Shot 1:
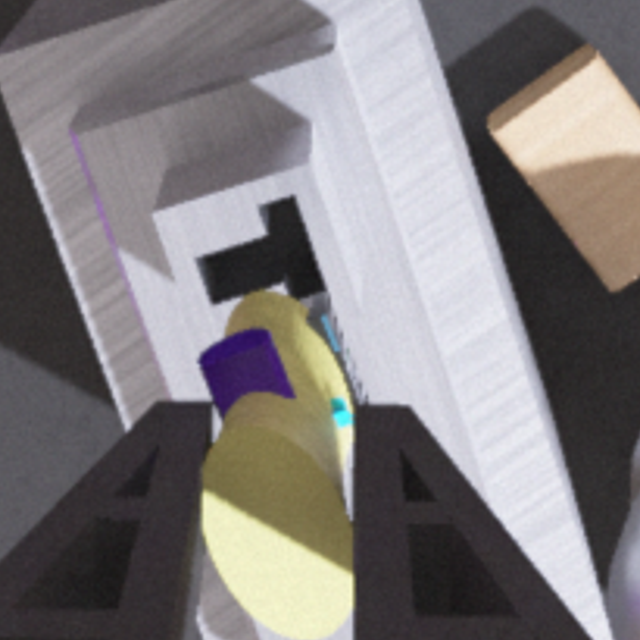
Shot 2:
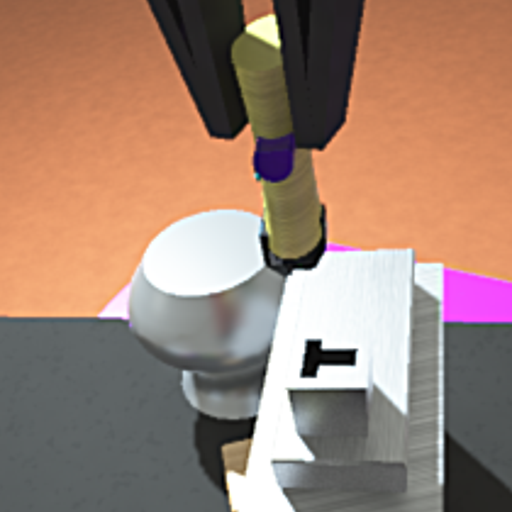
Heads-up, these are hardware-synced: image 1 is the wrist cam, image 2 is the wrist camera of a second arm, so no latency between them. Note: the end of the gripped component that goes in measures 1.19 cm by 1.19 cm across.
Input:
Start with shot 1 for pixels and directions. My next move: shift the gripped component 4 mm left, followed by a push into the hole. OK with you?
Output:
Not yet. Turn the gripped component 2.8 deg clockwise, as seen from its tail end. Then make that move, and slide it straight in.
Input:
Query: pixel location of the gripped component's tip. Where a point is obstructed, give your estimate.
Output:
(291, 347)
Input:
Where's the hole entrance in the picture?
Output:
(257, 264)
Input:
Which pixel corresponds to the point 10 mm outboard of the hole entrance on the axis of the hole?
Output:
(254, 295)
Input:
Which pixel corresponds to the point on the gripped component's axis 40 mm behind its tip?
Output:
(279, 532)
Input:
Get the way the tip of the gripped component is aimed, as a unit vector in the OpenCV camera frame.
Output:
[-0.01, -0.21, 0.98]
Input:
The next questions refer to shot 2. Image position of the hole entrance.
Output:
(329, 358)
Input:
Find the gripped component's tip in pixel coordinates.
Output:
(300, 266)
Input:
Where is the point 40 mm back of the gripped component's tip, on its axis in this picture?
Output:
(268, 43)
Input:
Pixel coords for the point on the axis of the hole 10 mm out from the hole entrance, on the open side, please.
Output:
(325, 325)
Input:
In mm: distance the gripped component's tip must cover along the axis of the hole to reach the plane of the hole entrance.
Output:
24 mm
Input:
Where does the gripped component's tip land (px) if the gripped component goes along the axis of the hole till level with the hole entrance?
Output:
(313, 353)
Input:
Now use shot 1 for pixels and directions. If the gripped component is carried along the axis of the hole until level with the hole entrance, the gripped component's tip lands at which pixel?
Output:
(296, 267)
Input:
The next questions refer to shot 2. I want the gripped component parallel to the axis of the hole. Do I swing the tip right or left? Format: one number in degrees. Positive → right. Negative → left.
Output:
0.0
